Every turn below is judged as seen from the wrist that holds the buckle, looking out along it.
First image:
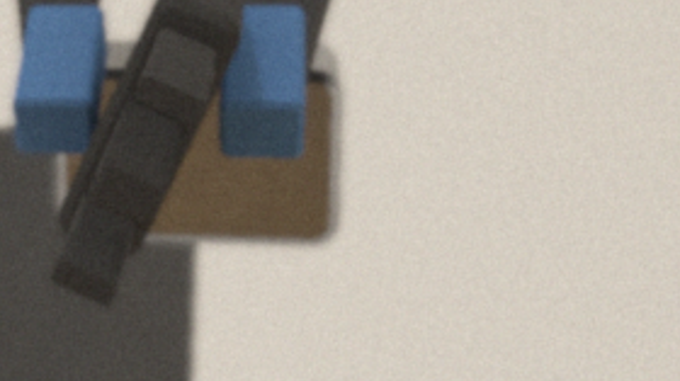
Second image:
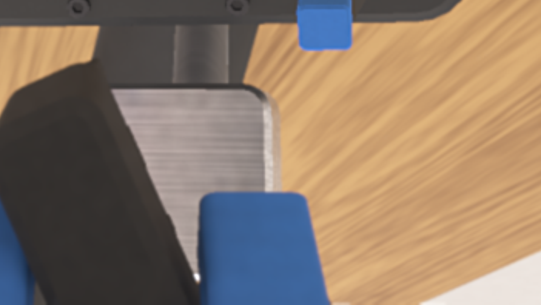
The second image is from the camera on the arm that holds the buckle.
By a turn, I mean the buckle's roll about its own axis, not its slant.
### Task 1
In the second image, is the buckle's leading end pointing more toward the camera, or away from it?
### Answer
away

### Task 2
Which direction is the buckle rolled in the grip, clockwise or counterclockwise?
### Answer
counterclockwise
